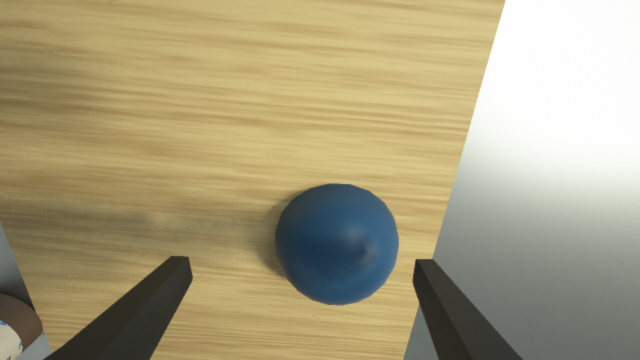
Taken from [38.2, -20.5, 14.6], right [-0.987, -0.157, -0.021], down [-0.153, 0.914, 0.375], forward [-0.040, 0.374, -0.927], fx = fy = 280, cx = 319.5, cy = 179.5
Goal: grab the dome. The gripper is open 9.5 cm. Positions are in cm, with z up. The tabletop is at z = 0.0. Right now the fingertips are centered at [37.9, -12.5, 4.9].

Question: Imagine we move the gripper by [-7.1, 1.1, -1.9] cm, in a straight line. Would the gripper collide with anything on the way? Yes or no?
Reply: Yes

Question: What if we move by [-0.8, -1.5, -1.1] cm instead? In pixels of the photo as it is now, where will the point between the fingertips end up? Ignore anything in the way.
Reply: [326, 226]

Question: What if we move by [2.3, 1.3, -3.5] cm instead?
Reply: [261, 239]
